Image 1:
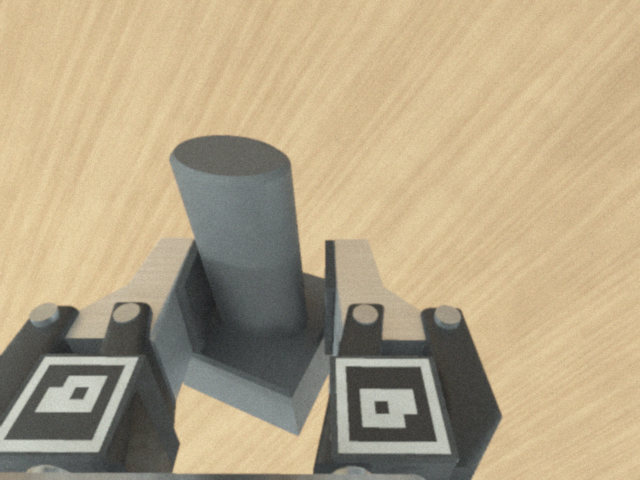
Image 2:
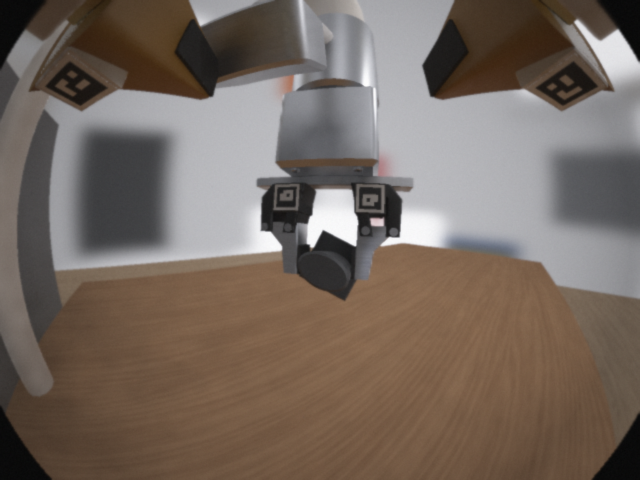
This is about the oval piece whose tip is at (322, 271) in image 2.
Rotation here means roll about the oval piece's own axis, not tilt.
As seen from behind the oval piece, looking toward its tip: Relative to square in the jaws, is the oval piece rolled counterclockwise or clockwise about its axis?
counterclockwise

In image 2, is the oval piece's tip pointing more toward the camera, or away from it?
toward
